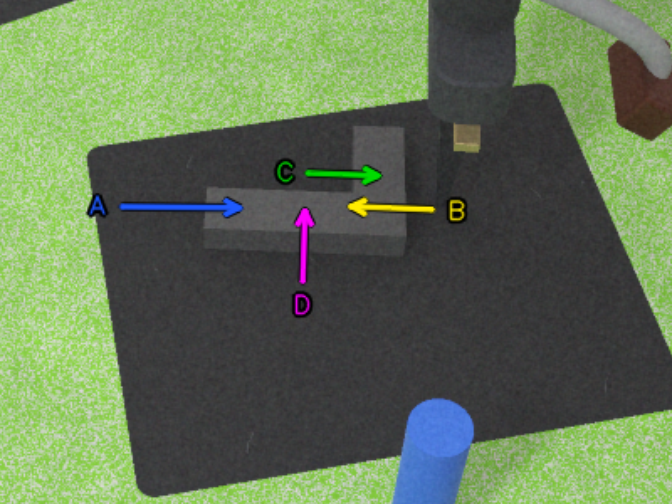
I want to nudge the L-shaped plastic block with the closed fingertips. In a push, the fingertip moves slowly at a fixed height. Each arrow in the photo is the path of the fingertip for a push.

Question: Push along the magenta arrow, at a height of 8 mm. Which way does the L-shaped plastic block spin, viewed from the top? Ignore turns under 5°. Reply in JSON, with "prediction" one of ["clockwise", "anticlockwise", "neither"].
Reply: {"prediction": "clockwise"}
